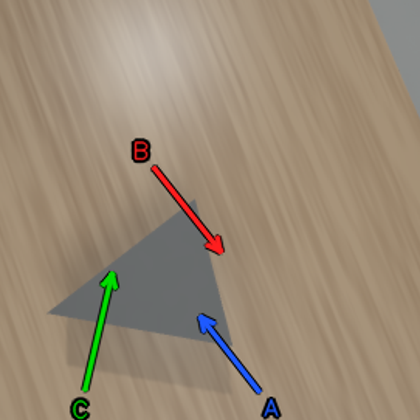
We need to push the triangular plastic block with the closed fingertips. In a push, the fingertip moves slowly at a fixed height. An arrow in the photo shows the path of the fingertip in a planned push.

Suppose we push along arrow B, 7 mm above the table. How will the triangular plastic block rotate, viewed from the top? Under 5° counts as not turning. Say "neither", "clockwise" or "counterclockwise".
clockwise
